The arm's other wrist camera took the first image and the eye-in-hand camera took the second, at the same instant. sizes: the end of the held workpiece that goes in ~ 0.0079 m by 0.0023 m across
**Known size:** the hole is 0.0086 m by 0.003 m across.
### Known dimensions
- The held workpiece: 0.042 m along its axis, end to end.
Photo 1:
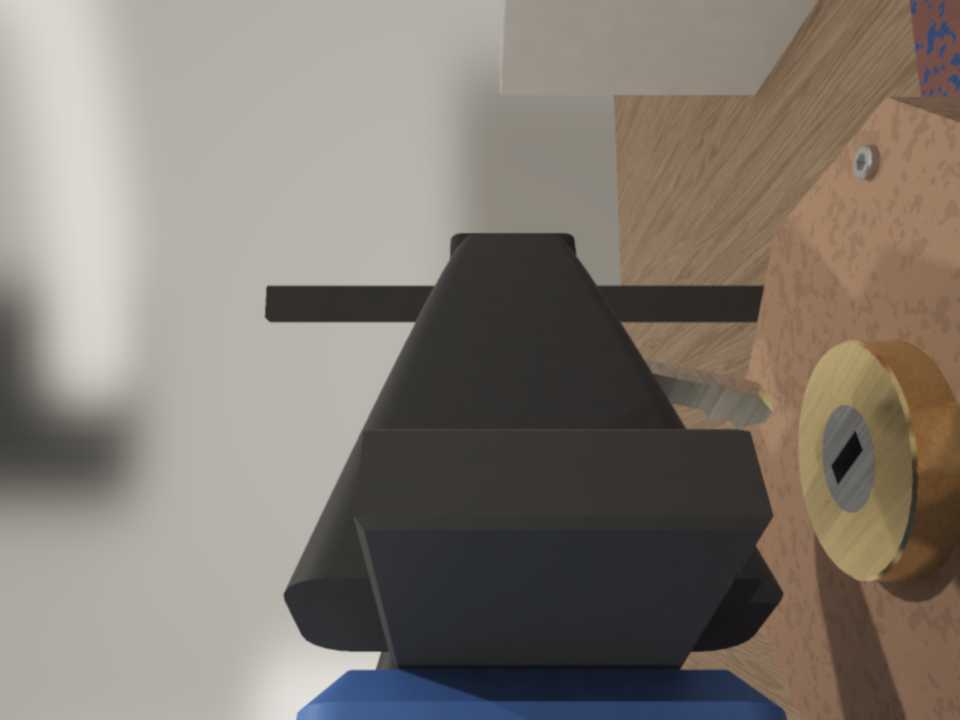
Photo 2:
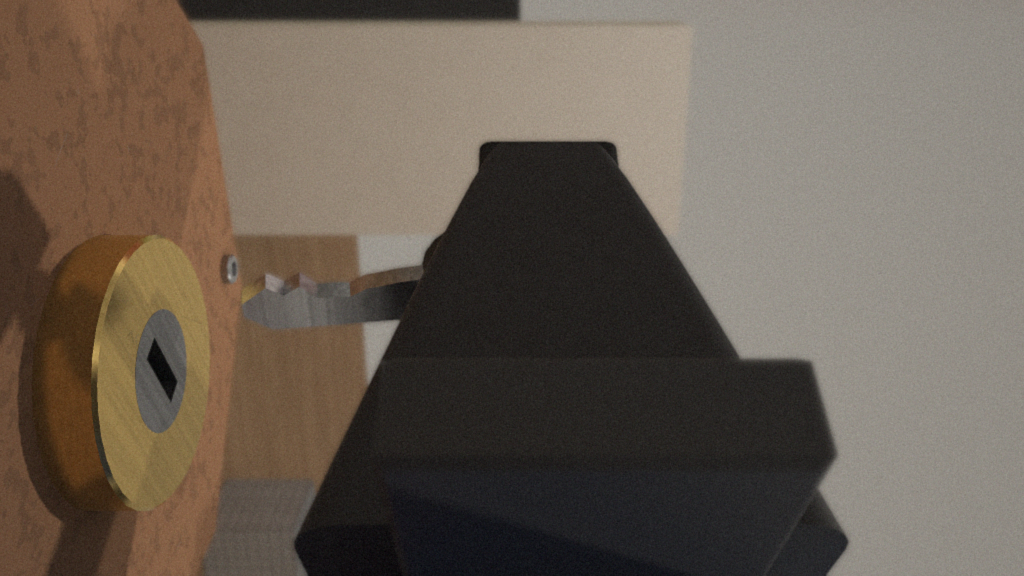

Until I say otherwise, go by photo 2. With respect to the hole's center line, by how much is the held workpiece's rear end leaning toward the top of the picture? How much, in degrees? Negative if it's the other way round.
+4

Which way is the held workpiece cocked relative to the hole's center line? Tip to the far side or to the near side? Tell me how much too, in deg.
11 deg to the near side

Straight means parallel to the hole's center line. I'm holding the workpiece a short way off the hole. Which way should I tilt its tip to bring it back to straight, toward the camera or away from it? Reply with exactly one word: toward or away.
away

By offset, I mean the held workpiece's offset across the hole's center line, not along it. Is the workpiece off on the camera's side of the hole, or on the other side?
the other side

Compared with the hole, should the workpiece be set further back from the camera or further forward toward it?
Further forward
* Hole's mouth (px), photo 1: (846, 458)
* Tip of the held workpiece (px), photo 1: (768, 410)
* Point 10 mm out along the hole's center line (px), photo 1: (769, 458)
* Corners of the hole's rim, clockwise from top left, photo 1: (855, 430), (863, 450), (838, 485), (831, 465)
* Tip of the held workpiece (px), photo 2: (243, 303)
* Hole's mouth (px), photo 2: (162, 370)
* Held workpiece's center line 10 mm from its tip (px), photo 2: (329, 297)
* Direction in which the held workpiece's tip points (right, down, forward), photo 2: [-0.98, 0.07, -0.19]
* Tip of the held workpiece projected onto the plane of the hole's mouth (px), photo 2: (178, 303)
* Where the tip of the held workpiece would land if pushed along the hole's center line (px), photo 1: (823, 410)

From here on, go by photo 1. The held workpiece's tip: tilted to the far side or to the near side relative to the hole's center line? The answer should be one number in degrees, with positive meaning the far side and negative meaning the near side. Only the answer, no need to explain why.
-1
